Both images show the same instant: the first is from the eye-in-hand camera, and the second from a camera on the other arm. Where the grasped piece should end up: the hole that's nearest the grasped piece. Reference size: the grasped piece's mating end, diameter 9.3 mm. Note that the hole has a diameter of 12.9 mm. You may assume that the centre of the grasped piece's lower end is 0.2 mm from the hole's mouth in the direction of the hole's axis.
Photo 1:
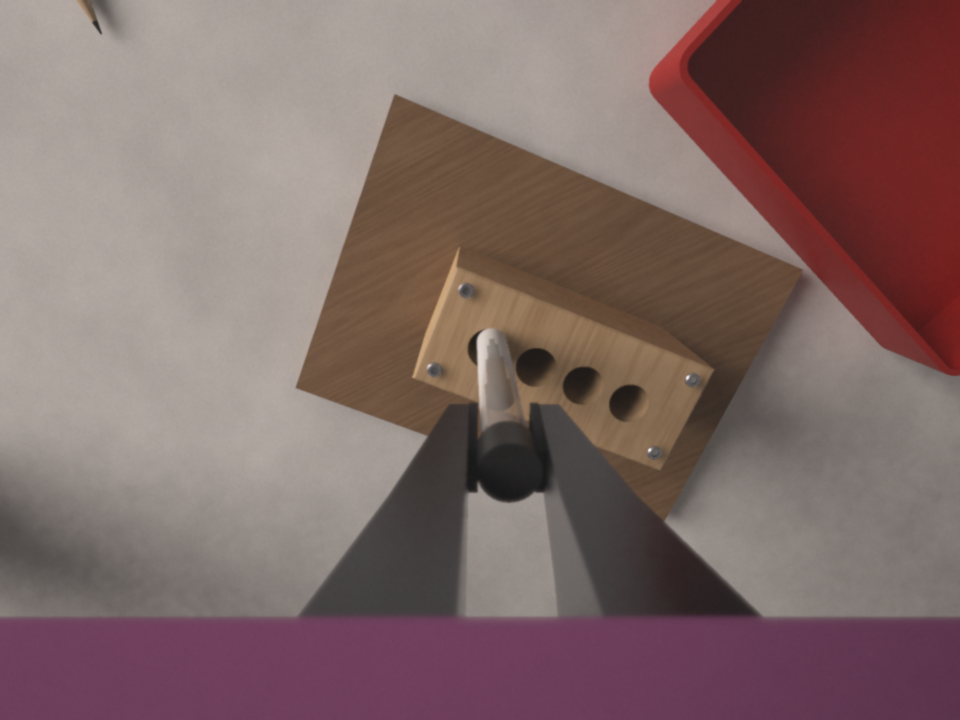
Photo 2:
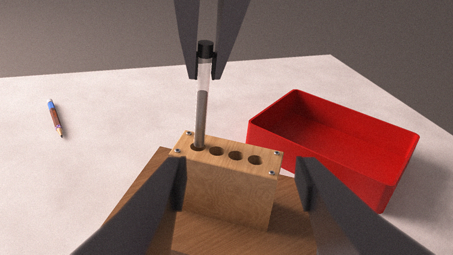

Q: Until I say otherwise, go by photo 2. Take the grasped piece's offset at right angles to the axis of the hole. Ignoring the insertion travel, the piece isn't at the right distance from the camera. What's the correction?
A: Bring it closer to the camera.
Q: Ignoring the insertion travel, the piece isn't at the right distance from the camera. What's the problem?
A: It's too far from the camera.
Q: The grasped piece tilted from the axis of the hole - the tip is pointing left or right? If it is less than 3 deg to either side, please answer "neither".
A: neither
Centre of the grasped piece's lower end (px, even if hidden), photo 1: (491, 342)
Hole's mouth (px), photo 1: (488, 349)
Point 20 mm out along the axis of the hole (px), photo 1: (490, 368)
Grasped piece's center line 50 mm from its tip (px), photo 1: (499, 397)
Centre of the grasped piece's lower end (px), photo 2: (199, 144)
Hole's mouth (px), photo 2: (197, 146)
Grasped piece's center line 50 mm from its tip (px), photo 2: (202, 90)
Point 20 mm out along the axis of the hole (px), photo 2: (199, 126)
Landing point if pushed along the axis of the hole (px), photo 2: (199, 145)
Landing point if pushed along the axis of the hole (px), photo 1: (491, 341)
